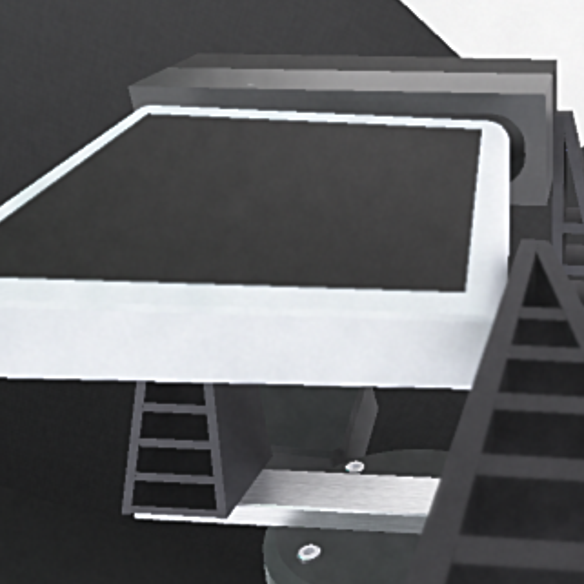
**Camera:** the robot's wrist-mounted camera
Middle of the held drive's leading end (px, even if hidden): (325, 138)
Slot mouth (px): (340, 146)
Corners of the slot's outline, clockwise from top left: (153, 107), (523, 114), (525, 186), (169, 176)
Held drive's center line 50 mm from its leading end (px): (244, 264)
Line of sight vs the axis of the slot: 26 deg
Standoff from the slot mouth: 6 mm
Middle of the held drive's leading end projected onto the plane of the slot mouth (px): (336, 127)
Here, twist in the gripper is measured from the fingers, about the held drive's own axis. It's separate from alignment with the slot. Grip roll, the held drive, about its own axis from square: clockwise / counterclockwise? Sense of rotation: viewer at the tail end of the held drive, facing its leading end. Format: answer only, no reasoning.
Clockwise
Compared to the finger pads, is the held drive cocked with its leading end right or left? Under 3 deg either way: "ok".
Left
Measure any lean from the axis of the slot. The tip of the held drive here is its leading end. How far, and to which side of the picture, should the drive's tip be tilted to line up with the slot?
7° to the right
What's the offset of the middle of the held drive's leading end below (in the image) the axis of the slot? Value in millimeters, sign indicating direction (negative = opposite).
-4
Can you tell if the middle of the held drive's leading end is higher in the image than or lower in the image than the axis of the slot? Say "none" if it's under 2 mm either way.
Higher
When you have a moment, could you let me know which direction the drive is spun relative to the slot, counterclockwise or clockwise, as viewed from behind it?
Clockwise
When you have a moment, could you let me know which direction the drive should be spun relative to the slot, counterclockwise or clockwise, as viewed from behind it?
Counterclockwise
